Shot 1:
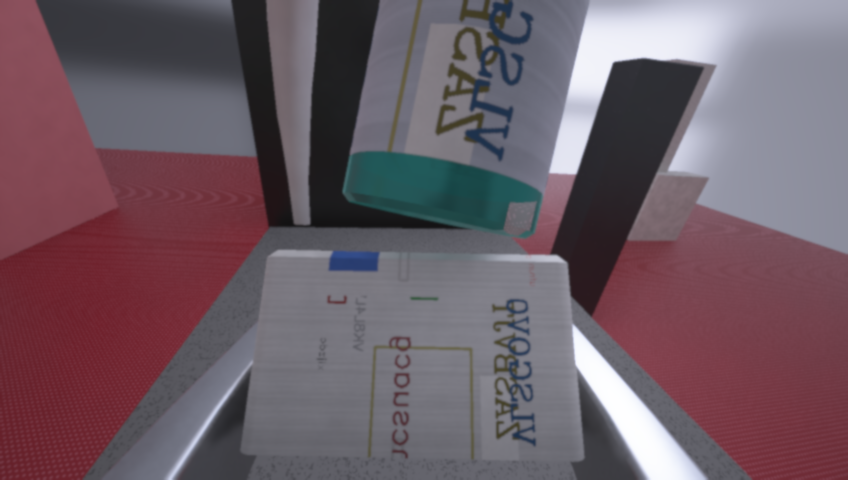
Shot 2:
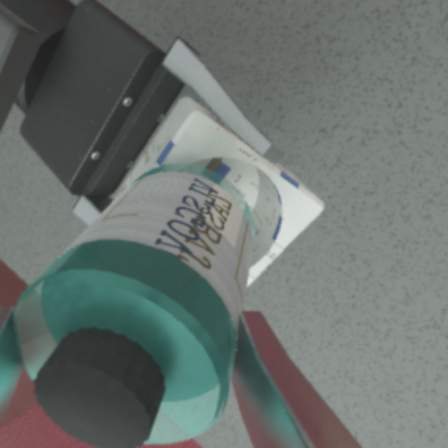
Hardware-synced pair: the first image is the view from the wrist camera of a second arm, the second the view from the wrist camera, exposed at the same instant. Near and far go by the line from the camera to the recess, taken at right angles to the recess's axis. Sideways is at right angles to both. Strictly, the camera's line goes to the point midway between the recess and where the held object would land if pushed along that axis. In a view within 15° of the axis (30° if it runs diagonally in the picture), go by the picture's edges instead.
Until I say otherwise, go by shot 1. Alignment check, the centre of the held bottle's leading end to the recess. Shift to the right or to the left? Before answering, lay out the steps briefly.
Leading end at (436, 220), recess at (419, 270)
Gap along the axis ≈ 14.8 mm
Pushed straight in, it lands at (435, 264)
Its miss has a component of 15.7 px to the right
Scale that way ≈ 2.89 px/mm
Offset = 15.7 / 2.89 = 5.4 mm
Answer: Left
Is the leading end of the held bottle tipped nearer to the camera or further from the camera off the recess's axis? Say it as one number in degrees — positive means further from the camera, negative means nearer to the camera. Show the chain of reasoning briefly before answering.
Leading end at (436, 220)
50 mm back along its center line: (469, 67)
If it were straight, that would be at (437, 89)
The difference has a component of 29.3 px nearer to the camera
At about 2.24 px/mm, that's 29.3 / 2.24 = 13.1 mm
Its rear end leans asin(13.1 / 50) = 15° that way, so its leading end points further from the camera
Answer: 15
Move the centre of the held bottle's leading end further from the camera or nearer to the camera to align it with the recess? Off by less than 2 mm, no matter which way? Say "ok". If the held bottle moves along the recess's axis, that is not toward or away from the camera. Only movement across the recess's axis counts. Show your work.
Shot 1: leading end at (436, 220), recess at (419, 270)
Shot 2: leading end at (183, 230), recess at (213, 225)
Let g be the gap along the axis, d the offset away from shot 1's camera, and s the offset to the right in shot 1
s ≈ 5.4 mm
In shot 1 it looks 16.4 mm out along the axis: 0.99 g - 0.11 d = 16.4
In shot 2 it looks -2.7 mm out along the axis: 0.47 g + 0.75 d + 0.46 s = -2.7
Solving: g = 14.8 mm, d = -16.2 mm
Answer: Further
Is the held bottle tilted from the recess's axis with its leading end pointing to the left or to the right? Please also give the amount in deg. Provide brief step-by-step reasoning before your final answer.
Leading end at (436, 220)
50 mm back along its center line: (469, 67)
If it were straight, that would be at (437, 89)
The difference has a component of 28.1 px to the right
At about 2.91 px/mm, that's 28.1 / 2.91 = 9.7 mm
Its rear end leans asin(9.7 / 50) = 11° that way, so its leading end points to the left
Answer: Left, 11°
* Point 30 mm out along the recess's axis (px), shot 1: (421, 194)
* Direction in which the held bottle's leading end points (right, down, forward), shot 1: [-0.21, 0.98, 0.05]
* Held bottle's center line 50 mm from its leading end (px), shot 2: (149, 295)
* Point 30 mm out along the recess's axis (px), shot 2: (226, 256)
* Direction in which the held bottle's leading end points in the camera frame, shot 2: [0.33, -0.51, 0.80]
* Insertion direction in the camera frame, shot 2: [0.00, -0.52, 0.85]
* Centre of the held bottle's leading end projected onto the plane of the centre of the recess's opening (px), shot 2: (180, 216)
